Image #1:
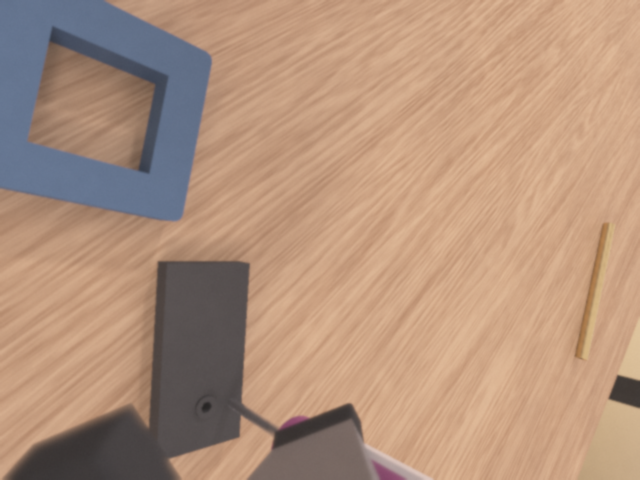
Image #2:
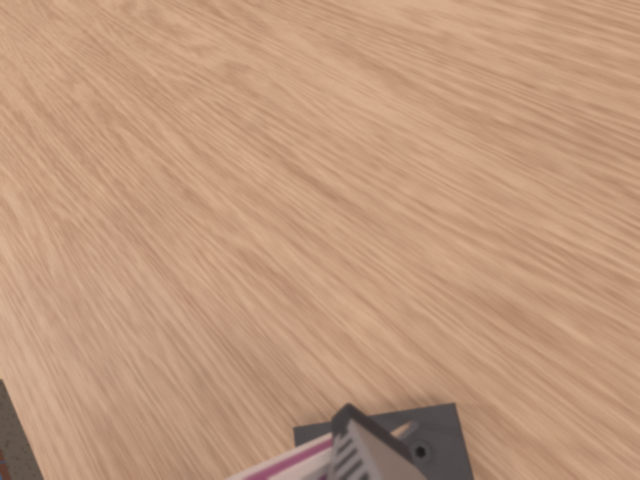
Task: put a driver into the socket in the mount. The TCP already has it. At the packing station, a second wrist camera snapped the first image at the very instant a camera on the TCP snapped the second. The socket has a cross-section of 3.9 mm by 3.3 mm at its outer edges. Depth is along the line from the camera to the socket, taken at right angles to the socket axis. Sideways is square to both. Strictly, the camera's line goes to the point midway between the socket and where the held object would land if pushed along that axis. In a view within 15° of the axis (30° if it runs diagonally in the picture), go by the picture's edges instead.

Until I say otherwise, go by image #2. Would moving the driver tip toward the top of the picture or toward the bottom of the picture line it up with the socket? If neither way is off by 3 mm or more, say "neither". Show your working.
Leading end at [414, 424], socket at [420, 452]
Gap along the axis ≈ 0.4 mm
Pushed straight in, it lands at [414, 424]
Its miss has a component of 27.8 px toward the top of the picture
Scale that way ≈ 3.2 px/mm
Offset = 27.8 / 3.2 = 8.7 mm
Answer: Down
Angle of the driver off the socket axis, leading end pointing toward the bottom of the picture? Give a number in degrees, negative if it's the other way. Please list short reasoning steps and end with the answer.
Leading end at [414, 424]
10 mm back along its center line: [405, 429]
If it were straight, that would be at [408, 426]
The difference has a component of 3.9 px toward the bottom of the picture
At about 3.34 px/mm, that's 3.9 / 3.34 = 1.2 mm
Its tail end leans asin(1.2 / 10) = 7° that way, so its leading end points toward the top of the picture
Answer: -7
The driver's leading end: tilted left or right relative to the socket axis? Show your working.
Leading end at [414, 424]
10 mm back along its center line: [405, 429]
If it were straight, that would be at [408, 426]
The difference has a component of 2.8 px left
At about 3.04 px/mm, that's 2.8 / 3.04 = 0.9 mm
Its tail end leans asin(0.9 / 10) = 5° that way, so its leading end points right
Answer: Right
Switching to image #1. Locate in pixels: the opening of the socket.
[206, 407]
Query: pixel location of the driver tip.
[231, 402]
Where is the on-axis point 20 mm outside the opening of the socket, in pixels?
[236, 432]
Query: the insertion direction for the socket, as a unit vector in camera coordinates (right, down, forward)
[-0.65, -0.06, 0.76]
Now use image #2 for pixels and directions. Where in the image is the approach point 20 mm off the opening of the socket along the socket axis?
[407, 459]
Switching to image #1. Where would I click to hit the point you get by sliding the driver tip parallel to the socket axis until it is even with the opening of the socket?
[230, 401]
